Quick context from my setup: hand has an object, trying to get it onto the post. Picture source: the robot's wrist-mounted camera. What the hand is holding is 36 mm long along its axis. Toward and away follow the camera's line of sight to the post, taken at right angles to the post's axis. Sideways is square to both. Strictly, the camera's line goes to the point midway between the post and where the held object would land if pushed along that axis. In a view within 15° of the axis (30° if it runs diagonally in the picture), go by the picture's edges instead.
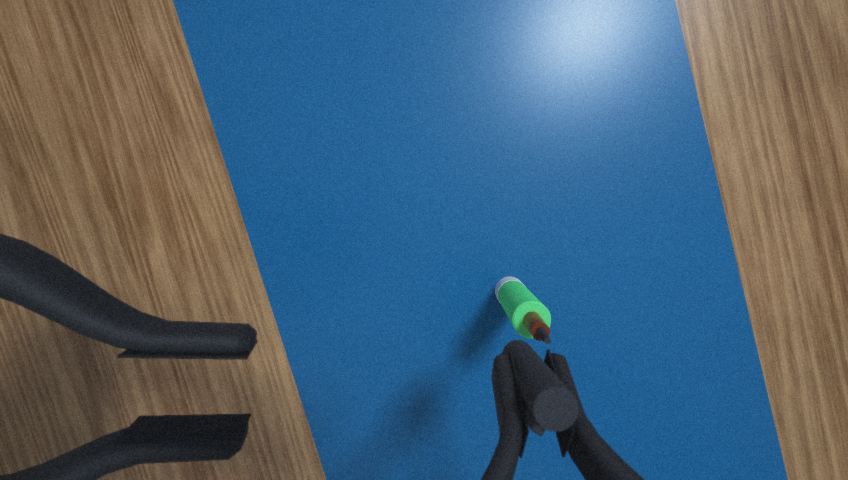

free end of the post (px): (547, 340)
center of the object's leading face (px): (517, 355)
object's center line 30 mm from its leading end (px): (547, 396)
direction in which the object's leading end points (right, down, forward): [-0.01, -0.03, 1.00]
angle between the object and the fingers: 34 degrees
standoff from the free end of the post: 0.5 mm
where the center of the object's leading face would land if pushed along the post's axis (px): (517, 354)
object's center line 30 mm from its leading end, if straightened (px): (540, 403)
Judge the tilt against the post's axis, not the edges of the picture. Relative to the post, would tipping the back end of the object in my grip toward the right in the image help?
No
